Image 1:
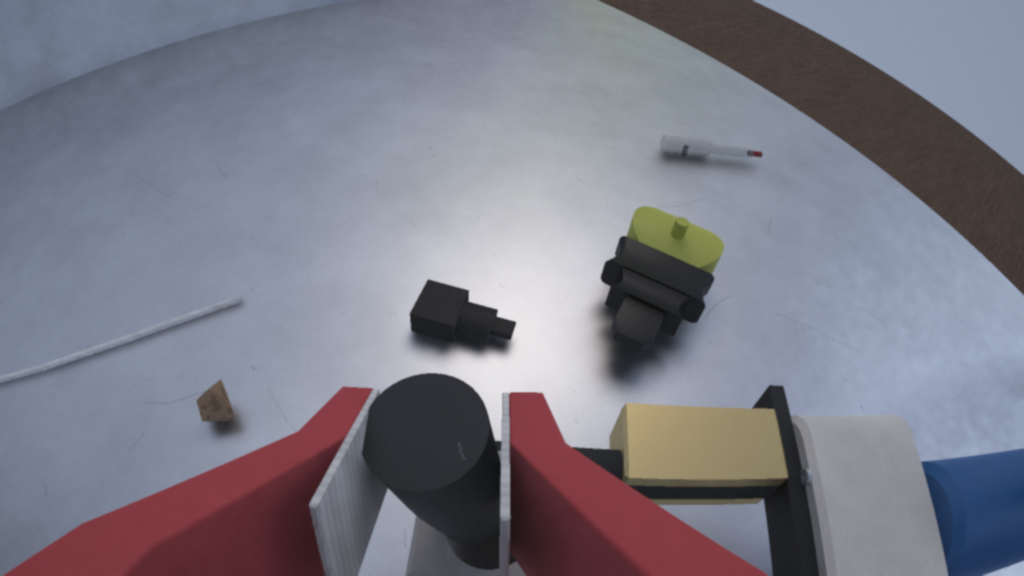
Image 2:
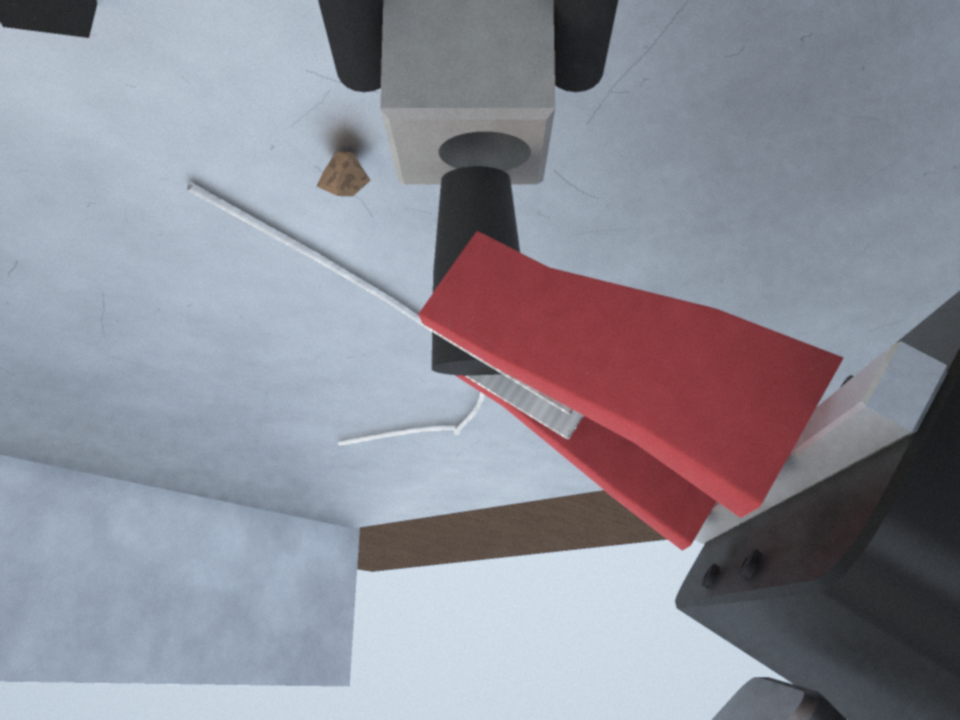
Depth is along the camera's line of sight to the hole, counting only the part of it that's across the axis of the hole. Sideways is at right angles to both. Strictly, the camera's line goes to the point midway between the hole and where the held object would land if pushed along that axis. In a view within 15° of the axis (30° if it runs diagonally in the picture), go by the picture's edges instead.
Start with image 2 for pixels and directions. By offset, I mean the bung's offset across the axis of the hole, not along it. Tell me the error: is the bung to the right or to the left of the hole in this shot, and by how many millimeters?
To the left, 1.8 millimeters

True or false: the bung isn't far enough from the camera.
False

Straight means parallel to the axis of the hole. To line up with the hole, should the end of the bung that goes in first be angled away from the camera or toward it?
away

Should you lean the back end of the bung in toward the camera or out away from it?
toward

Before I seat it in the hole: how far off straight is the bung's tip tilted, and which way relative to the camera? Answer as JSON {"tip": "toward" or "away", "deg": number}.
{"tip": "toward", "deg": 2}
